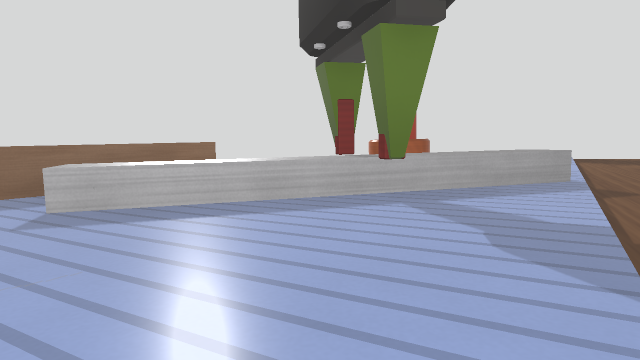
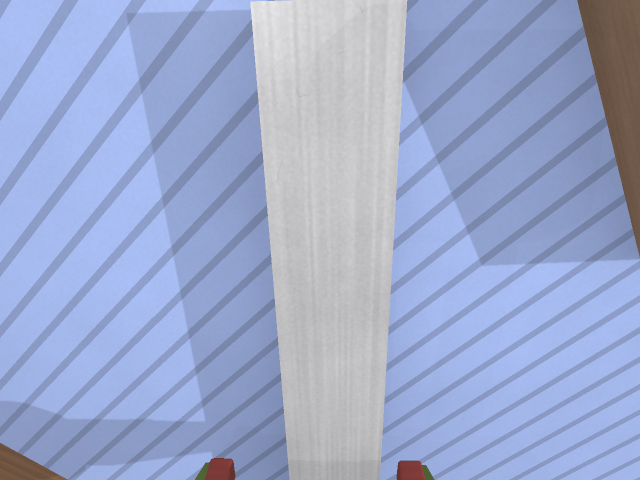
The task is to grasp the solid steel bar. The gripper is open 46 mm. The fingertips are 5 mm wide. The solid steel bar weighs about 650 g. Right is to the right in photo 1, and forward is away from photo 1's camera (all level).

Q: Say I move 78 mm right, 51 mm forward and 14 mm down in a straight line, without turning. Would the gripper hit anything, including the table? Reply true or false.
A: true
